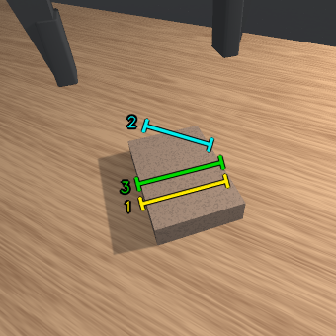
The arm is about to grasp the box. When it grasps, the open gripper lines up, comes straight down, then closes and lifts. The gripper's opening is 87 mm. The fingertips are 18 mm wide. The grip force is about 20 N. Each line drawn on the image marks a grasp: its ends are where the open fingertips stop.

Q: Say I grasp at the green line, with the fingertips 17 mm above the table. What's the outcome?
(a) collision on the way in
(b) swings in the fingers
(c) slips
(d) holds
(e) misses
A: d
